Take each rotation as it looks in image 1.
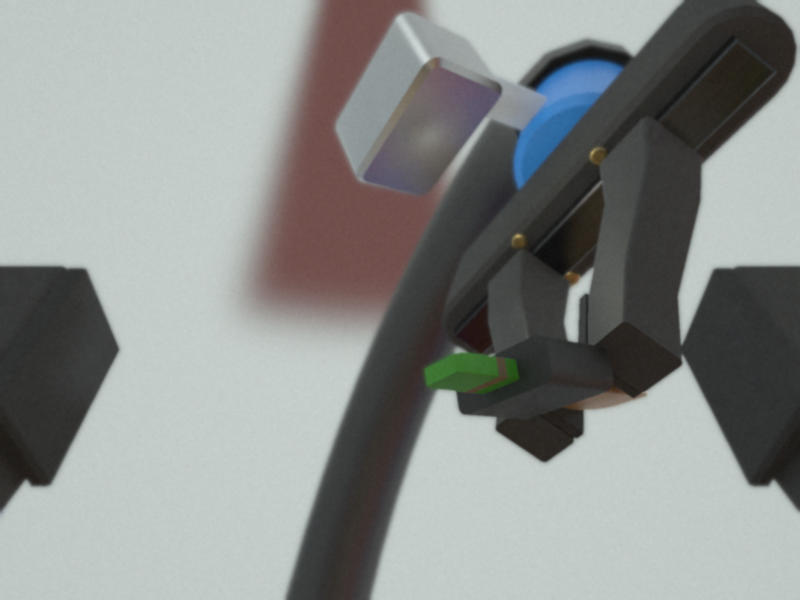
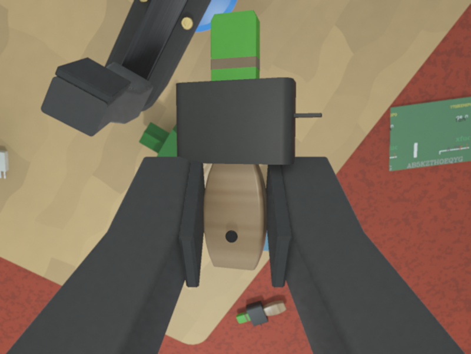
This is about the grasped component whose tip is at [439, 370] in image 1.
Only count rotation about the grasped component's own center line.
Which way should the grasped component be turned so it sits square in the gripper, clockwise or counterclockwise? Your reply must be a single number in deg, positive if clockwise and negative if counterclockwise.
-16
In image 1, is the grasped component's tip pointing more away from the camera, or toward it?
toward
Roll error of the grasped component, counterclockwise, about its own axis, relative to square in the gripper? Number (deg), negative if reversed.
-16
